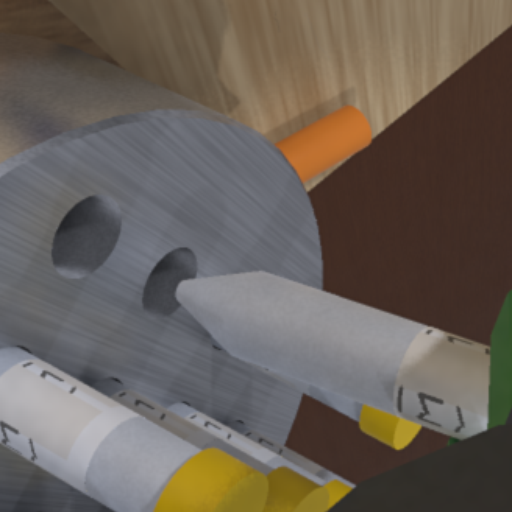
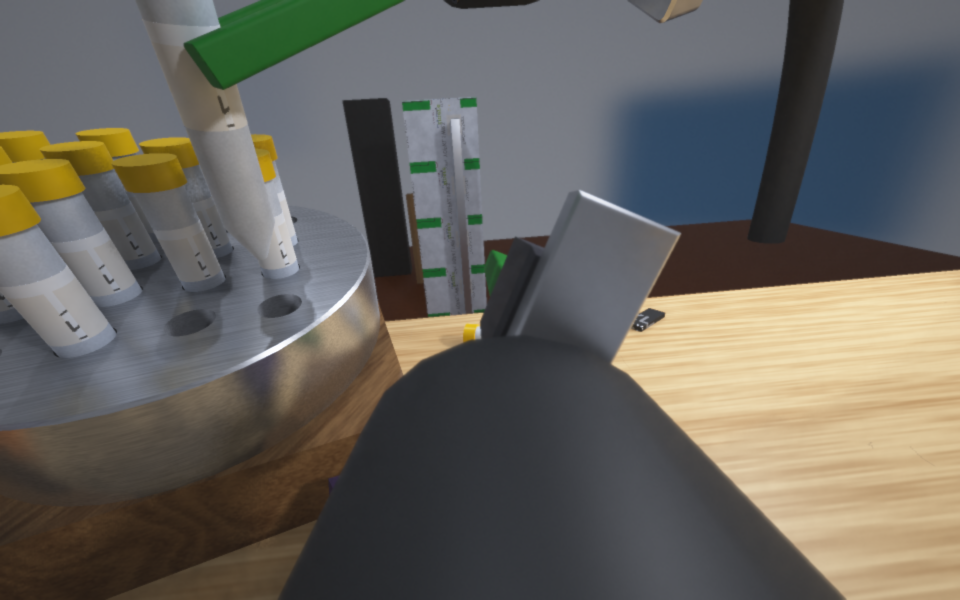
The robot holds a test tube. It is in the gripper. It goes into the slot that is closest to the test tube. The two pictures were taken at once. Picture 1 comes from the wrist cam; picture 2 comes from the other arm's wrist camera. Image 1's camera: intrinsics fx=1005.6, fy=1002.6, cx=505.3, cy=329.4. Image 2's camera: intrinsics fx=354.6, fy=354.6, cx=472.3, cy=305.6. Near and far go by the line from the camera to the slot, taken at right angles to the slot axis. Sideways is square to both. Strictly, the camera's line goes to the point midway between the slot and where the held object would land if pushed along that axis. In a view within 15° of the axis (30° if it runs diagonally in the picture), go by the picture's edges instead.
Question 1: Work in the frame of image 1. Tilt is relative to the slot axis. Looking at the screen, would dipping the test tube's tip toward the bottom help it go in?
No

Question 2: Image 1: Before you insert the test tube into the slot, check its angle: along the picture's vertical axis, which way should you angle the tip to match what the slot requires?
Up

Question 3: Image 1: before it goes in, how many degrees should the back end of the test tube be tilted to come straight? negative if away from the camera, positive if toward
-2°

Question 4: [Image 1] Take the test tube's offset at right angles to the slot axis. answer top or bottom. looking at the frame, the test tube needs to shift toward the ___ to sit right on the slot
top
